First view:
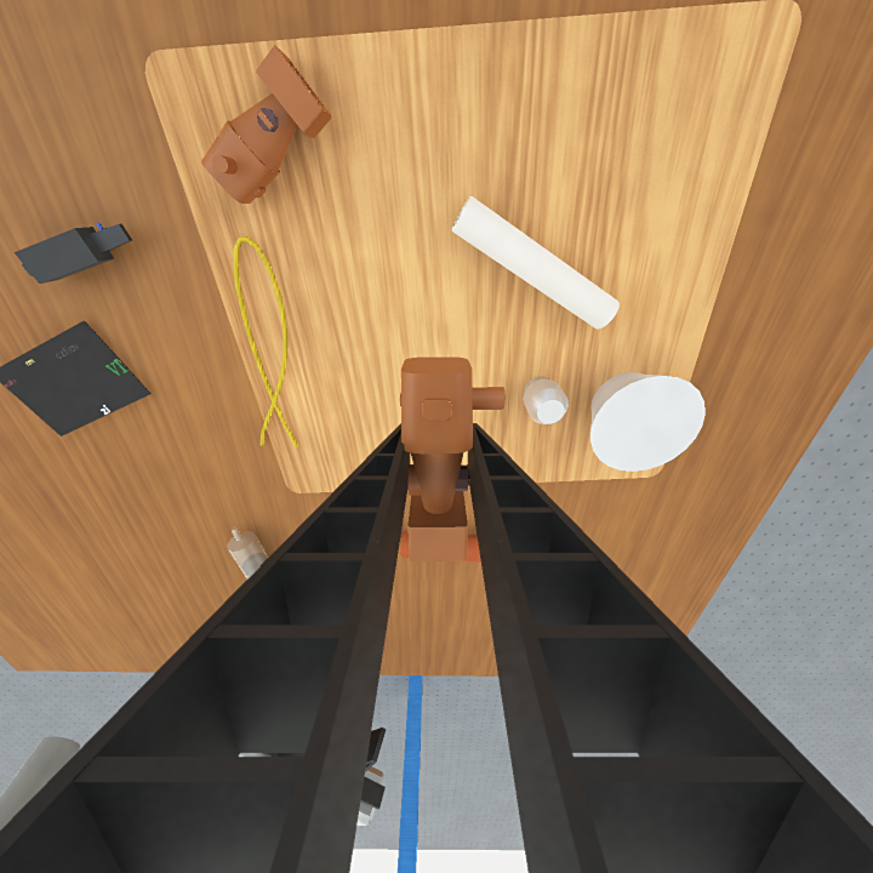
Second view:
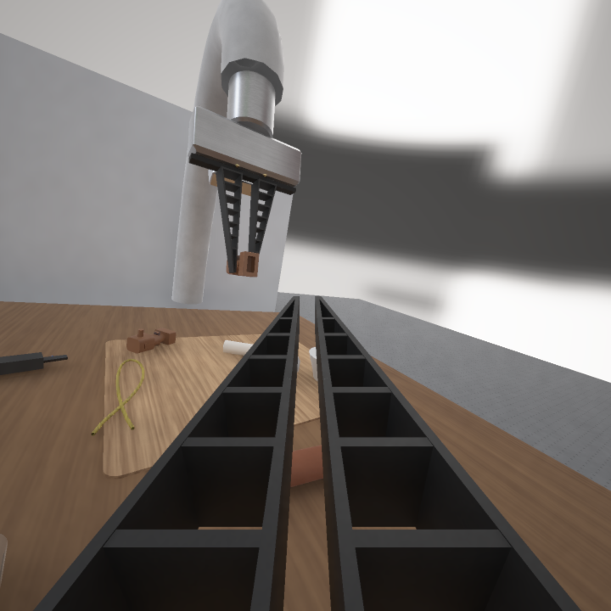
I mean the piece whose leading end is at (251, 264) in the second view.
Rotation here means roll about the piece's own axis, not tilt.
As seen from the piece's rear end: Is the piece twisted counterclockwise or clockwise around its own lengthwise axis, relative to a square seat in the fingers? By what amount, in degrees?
0.4 degrees counterclockwise
